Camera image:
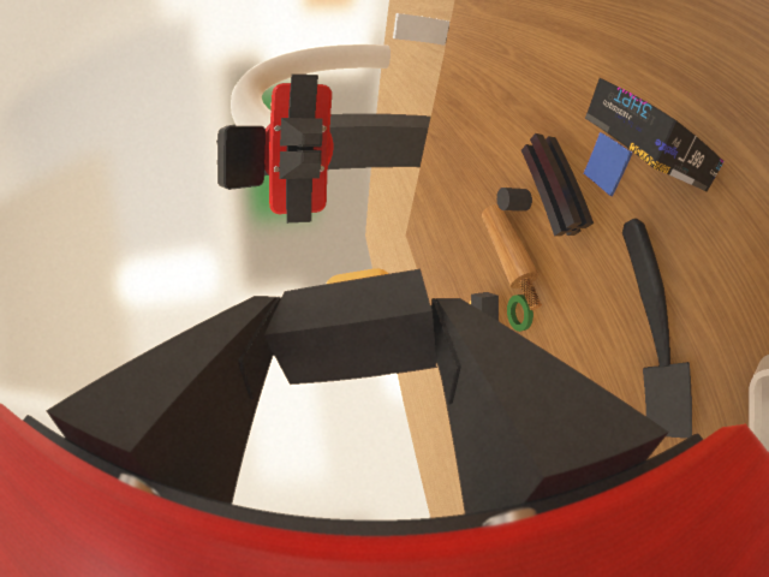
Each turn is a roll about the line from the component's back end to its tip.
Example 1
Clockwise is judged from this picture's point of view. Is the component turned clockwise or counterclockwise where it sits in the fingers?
counterclockwise
